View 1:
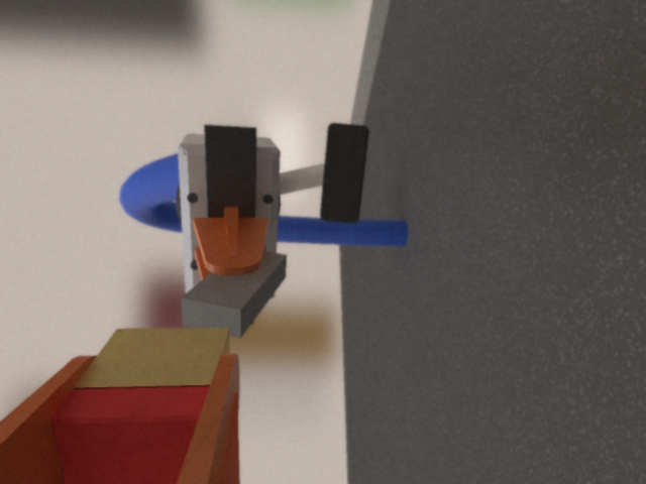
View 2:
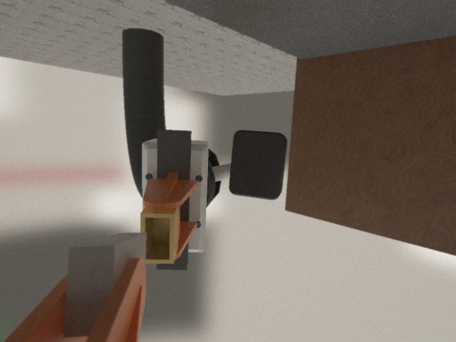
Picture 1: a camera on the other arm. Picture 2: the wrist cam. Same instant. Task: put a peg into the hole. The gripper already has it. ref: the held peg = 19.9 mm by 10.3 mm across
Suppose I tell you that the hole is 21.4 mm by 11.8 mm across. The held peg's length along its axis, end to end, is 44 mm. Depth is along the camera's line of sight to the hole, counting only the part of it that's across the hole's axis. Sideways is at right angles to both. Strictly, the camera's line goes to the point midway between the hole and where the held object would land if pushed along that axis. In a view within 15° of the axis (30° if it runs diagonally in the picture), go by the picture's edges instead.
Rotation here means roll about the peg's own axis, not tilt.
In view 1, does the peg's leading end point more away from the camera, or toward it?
toward

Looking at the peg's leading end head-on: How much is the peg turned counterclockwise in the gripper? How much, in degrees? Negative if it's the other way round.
-0.2
